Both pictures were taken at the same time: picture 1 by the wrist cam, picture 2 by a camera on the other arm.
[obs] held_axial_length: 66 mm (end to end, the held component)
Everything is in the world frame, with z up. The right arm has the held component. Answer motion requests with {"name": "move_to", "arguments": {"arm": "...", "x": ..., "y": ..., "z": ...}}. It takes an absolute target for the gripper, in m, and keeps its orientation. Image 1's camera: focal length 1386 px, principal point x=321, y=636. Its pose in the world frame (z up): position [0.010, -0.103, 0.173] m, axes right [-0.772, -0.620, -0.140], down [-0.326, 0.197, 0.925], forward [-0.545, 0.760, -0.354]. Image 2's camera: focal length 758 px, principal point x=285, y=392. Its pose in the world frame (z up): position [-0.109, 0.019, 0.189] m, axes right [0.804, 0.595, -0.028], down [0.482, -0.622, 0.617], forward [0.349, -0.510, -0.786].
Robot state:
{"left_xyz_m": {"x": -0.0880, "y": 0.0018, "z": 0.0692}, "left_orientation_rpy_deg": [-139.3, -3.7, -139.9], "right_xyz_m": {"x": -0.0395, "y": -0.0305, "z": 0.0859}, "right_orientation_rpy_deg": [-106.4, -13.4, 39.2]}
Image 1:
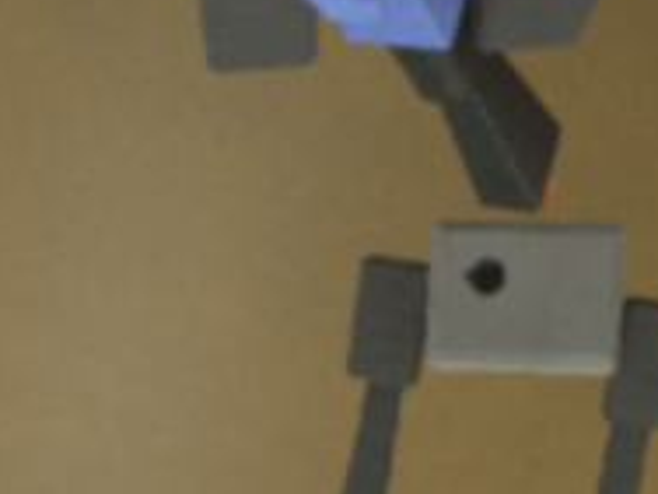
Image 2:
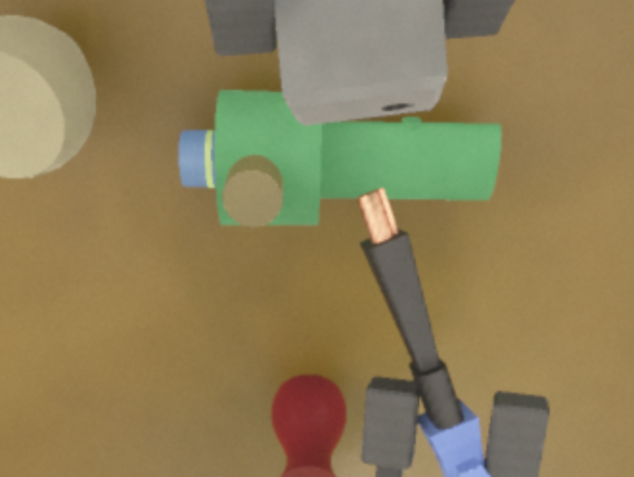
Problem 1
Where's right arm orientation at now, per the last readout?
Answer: [-106.4, -13.4, 39.2]

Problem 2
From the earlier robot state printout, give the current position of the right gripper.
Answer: {"x": -0.0395, "y": -0.0305, "z": 0.0859}
